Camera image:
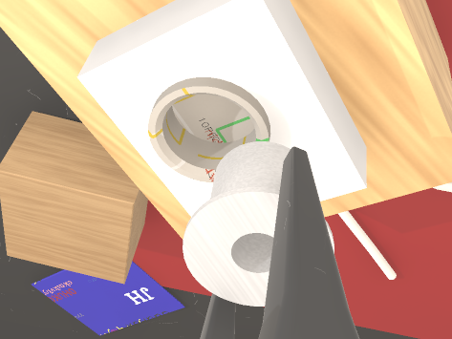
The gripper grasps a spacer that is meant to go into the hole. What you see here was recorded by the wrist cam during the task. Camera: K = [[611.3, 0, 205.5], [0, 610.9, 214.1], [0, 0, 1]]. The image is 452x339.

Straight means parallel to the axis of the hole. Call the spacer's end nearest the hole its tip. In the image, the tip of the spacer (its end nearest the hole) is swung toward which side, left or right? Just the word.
left

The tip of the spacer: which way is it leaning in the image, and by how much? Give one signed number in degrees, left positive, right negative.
2°

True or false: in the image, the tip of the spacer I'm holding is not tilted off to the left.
False

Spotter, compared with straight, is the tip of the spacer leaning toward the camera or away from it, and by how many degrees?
Away from the camera, 9°

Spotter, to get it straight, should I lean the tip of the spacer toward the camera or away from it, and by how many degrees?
Toward the camera, 9°

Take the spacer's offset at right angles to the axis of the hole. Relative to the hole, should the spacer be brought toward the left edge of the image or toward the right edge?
It should be brought toward the left edge.

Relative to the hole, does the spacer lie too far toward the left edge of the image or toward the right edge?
It lies too far toward the right edge.
